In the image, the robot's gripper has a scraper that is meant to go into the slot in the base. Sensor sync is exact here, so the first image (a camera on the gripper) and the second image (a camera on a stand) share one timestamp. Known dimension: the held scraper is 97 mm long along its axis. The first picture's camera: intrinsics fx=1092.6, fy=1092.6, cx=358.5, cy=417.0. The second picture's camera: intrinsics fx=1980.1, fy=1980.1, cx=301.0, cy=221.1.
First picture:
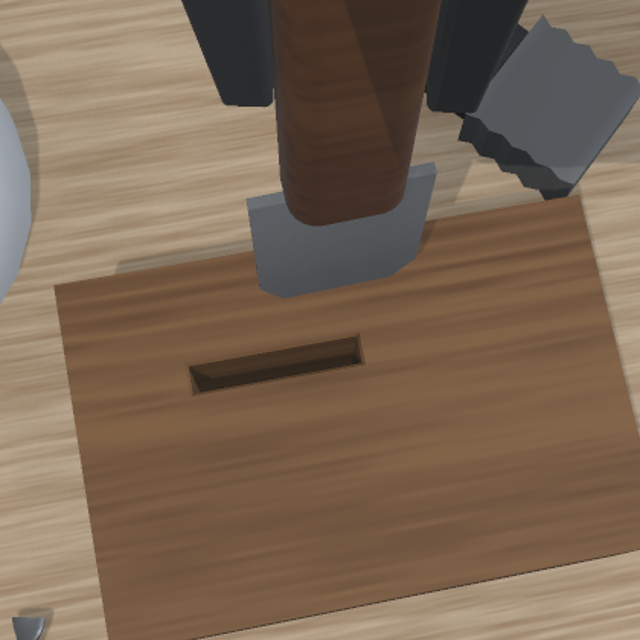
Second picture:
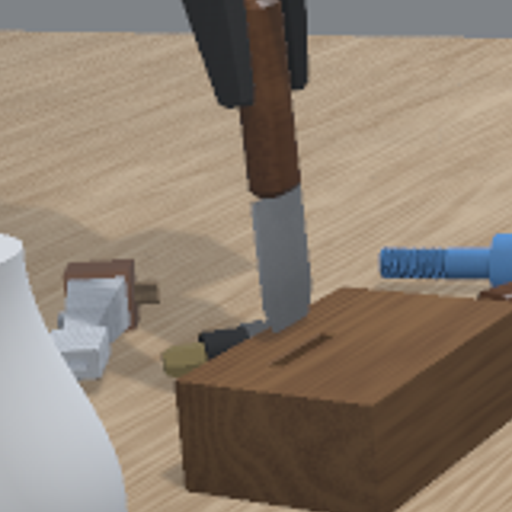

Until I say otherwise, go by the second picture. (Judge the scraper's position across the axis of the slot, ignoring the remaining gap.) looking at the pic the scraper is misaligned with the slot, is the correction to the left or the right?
to the right
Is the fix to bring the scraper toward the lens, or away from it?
Toward the lens, 17 mm.
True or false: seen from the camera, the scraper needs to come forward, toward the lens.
True
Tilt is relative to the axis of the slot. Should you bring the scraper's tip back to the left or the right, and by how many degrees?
The left, 2°
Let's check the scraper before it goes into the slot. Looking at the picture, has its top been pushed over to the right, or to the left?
Left
